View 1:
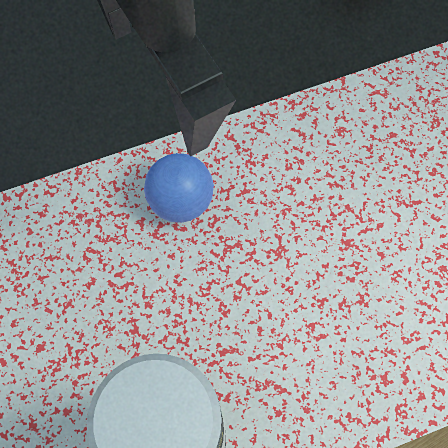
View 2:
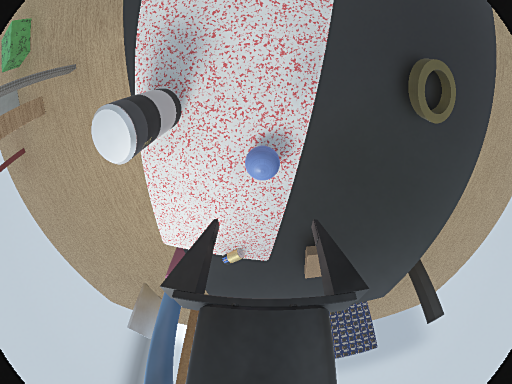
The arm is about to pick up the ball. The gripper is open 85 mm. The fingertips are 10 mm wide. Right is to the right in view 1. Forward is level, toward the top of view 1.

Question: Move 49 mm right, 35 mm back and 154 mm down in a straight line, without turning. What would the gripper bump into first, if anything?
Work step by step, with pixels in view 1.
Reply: Path of the gripper's tip: (158, 90) to (245, 245)
Height above the table: 142 mm to -12 mm
After 106 mm, a finger hits the ball at (183, 155).
Answer: The ball
